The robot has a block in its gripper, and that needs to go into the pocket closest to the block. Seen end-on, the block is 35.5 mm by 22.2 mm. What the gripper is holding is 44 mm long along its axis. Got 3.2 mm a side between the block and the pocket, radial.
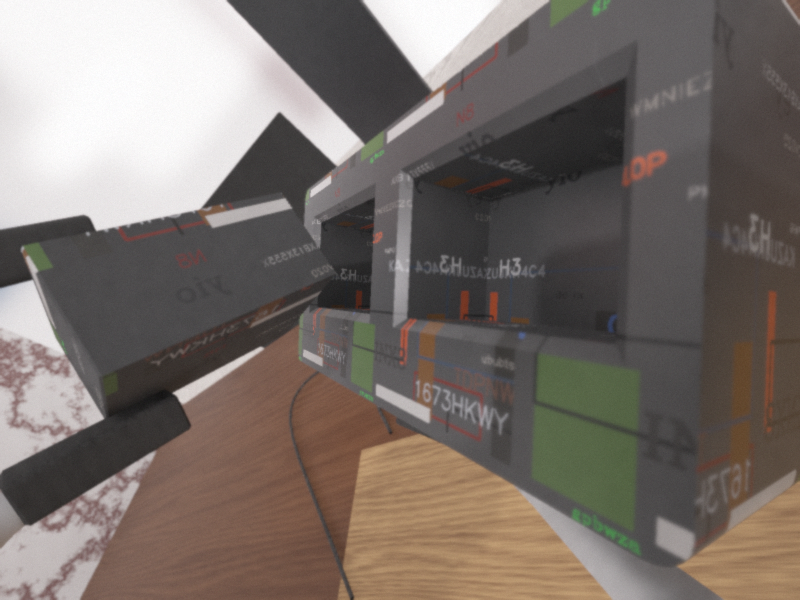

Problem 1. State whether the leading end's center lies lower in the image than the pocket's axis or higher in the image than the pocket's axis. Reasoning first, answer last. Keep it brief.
Leading end at [284, 271], pocket at [336, 260]
Gap along the axis ≈ 15.0 mm
Pushed straight in, it lands at [339, 275]
Its miss has a component of 15.3 px toward the bottom of the picture
Scale that way ≈ 3.58 px/mm
Offset = 15.3 / 3.58 = 4.3 mm
Answer: Lower
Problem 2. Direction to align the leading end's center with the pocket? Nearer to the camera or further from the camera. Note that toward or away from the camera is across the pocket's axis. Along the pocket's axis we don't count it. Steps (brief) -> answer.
Leading end at [284, 271], pocket at [336, 260]
Gap along the axis ≈ 15.0 mm
Pushed straight in, it lands at [339, 275]
Its miss has a component of 4.8 px nearer to the camera
Scale that way ≈ 1.31 px/mm
Offset = 4.8 / 1.31 = 3.7 mm
Answer: Further
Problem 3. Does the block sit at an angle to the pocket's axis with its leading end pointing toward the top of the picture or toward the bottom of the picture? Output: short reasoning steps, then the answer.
Leading end at [284, 271]
30 mm back along its center line: [158, 320]
If it were straight, that would be at [141, 260]
The difference has a component of 55.0 px toward the bottom of the picture
At about 4.83 px/mm, that's 55.0 / 4.83 = 11.4 mm
Its tail end leans asin(11.4 / 30) = 22° that way, so its leading end points toward the top of the picture
Answer: Up
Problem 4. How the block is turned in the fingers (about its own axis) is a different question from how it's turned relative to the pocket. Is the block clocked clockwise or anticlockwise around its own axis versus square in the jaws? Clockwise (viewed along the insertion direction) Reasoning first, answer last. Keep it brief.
Across its leading end, its midline runs from [261, 236] to [308, 307]
Square in the fingers, that would run from [269, 229] to [299, 311]
So it's rolled about 28° anticlockwise
Answer: Anticlockwise
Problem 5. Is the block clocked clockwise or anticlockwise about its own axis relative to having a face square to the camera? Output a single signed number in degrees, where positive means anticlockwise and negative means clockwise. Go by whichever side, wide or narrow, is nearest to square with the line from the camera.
20
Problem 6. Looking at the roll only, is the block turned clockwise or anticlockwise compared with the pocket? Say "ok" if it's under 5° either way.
Anticlockwise
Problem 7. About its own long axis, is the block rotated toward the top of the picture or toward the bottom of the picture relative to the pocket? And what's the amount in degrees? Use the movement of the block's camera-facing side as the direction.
Up, 26°
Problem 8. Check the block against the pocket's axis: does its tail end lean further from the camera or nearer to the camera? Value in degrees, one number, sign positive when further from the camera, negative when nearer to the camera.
-20
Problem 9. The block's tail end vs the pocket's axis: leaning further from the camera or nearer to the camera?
Nearer
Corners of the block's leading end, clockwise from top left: [282, 192], [337, 272], [286, 333], [245, 270]
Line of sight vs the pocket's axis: 69°
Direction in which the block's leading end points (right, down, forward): [0.62, -0.37, 0.69]
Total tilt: 29°
